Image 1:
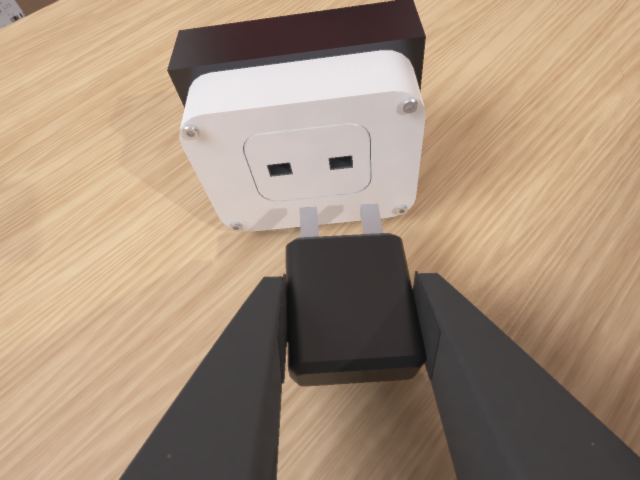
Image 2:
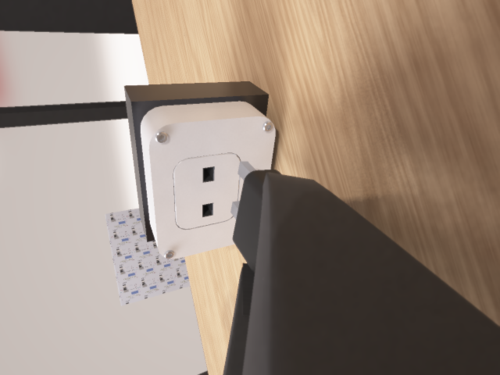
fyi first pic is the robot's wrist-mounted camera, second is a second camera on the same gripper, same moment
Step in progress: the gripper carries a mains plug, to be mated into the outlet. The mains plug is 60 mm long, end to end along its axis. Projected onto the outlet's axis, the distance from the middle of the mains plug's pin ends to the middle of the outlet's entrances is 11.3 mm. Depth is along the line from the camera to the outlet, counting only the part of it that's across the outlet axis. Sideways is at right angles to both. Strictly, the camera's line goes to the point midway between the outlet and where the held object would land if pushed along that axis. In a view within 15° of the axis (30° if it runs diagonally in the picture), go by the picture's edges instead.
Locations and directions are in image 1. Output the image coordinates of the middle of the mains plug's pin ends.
[338, 208]
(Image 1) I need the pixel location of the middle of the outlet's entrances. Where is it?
[310, 166]
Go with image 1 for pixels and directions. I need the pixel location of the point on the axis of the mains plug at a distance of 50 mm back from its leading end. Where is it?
[353, 341]
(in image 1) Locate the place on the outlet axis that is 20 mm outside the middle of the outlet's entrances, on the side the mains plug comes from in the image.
[311, 210]
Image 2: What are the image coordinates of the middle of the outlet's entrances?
[208, 193]
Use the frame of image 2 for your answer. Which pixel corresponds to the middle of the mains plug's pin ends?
[238, 187]
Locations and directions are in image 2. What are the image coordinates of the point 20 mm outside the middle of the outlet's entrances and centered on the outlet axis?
[222, 216]
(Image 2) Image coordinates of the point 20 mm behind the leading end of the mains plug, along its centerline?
[257, 210]
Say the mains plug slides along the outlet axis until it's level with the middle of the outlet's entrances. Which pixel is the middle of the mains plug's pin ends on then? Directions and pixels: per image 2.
[229, 175]
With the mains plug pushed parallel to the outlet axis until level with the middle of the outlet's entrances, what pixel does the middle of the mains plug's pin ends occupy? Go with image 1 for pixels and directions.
[336, 185]
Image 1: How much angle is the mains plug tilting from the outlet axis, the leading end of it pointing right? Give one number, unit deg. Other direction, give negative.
-1
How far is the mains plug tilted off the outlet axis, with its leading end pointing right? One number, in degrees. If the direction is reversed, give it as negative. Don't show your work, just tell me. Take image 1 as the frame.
-1
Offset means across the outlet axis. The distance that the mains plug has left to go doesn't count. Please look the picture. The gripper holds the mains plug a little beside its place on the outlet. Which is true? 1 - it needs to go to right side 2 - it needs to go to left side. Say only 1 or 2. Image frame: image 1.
2
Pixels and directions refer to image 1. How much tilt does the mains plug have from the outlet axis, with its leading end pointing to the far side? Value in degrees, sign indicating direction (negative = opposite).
-1
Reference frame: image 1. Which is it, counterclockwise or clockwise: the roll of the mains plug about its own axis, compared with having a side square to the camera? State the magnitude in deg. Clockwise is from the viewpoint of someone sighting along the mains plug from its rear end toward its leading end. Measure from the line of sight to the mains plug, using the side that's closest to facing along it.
Clockwise, 6°
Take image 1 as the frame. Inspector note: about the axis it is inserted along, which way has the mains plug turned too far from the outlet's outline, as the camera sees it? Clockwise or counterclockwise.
clockwise
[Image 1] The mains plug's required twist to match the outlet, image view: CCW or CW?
CCW
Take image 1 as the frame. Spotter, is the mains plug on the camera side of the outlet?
No
